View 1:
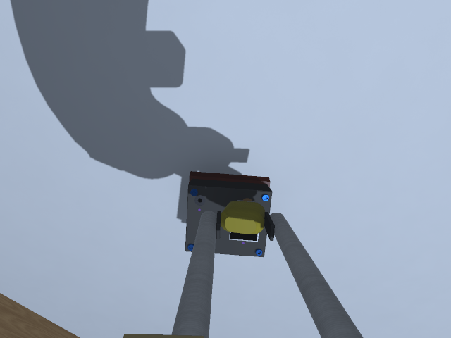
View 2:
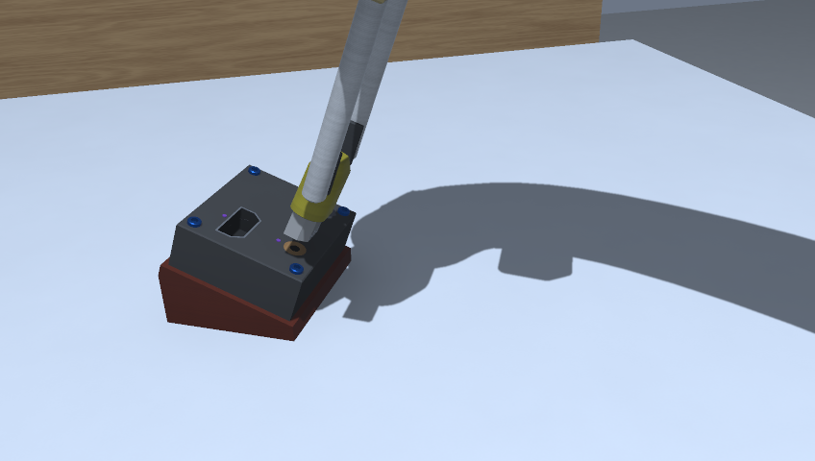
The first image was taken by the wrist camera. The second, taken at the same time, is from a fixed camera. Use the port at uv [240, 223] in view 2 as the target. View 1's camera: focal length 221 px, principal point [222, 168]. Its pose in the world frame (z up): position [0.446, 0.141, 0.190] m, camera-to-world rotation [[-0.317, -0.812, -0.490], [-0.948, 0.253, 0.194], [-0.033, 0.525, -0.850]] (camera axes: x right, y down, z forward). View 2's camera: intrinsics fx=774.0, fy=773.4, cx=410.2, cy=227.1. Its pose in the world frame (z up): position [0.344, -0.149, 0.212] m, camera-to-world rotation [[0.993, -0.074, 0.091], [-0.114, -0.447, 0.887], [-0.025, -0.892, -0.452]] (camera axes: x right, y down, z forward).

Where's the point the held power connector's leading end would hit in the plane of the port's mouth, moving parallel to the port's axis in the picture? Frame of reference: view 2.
[296, 247]
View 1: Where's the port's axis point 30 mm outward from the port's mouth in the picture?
[247, 253]
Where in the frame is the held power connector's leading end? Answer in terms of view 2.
[301, 231]
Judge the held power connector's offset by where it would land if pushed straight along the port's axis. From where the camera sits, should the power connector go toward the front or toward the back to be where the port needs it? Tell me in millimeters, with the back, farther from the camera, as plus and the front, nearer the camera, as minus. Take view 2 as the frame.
+6.9 mm
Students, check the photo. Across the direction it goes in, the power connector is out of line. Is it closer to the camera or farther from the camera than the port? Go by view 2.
Closer
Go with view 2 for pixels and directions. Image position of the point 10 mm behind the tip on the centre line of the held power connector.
[310, 212]
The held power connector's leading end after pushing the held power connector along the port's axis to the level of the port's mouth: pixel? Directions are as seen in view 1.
[245, 203]
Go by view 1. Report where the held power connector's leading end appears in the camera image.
[246, 207]
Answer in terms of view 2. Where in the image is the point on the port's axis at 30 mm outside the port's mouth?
[254, 168]
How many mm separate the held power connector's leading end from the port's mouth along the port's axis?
9.0 mm
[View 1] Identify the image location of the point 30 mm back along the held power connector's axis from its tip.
[241, 220]
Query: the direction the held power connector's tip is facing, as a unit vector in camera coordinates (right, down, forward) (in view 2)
[-0.42, 0.85, 0.32]
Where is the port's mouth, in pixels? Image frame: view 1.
[244, 234]
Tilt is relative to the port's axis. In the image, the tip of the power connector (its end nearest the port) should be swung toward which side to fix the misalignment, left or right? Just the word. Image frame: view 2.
right
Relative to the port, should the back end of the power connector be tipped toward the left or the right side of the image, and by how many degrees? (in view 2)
Toward the left side, 7 degrees
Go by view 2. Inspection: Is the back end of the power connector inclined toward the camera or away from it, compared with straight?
The back end is inclined 11° away from the camera.
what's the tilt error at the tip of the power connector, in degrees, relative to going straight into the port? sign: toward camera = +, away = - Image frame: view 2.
+11°
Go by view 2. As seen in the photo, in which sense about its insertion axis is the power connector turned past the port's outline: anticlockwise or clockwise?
anticlockwise
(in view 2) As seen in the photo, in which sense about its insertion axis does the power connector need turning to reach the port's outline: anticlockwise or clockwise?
clockwise
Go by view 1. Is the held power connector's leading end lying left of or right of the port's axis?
right
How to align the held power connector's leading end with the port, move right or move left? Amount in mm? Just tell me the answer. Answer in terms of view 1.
left, 7.2 mm
